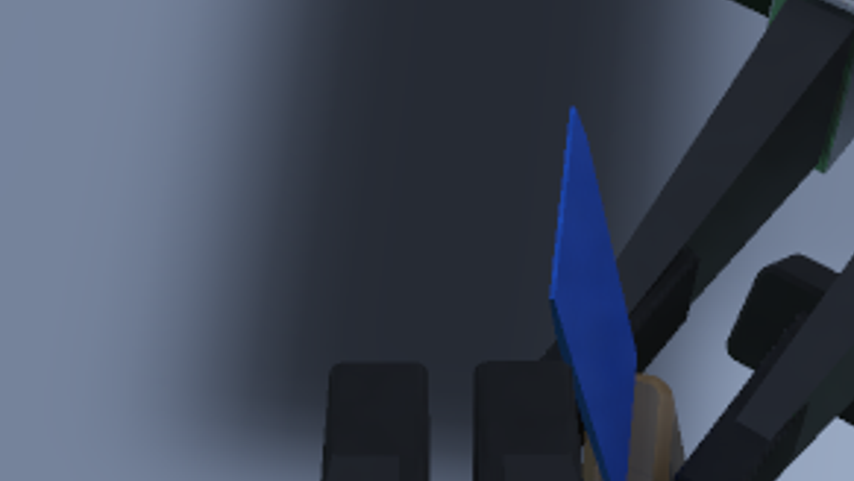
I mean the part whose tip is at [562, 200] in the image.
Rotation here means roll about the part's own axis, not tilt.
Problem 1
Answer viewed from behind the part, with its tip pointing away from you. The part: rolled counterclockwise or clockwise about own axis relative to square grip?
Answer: clockwise
